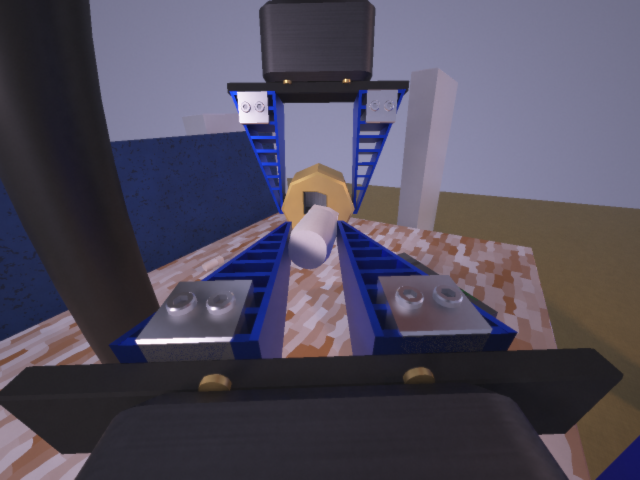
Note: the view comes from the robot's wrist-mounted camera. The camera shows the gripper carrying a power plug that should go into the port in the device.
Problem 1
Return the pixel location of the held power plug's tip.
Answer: x=324, y=219

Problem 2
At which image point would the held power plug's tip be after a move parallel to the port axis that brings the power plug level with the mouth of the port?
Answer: x=325, y=203

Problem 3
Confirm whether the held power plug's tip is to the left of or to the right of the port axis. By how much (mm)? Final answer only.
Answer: Right, 6.4 mm

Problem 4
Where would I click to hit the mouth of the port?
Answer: x=315, y=203

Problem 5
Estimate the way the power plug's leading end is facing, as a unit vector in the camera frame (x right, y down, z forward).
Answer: [0.19, -0.37, 0.91]

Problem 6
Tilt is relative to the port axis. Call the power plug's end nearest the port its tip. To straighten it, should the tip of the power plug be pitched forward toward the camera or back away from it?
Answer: The tip should be pitched forward toward the camera.

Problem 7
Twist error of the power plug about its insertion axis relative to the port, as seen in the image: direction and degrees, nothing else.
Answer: clockwise 9°

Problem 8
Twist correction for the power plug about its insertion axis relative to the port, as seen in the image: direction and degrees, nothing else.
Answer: counterclockwise 9°

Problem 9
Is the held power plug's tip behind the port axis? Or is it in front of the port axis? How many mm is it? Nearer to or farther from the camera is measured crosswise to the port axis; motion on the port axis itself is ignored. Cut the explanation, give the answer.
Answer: In front, 0.6 mm
